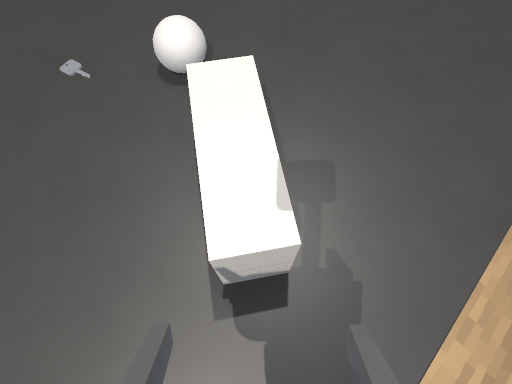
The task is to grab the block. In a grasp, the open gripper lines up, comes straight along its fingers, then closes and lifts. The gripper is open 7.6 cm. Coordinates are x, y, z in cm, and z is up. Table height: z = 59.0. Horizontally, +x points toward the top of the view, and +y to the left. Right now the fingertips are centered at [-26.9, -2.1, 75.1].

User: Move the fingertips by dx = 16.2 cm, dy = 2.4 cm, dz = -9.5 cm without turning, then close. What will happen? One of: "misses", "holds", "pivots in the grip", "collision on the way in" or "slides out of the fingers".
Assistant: collision on the way in
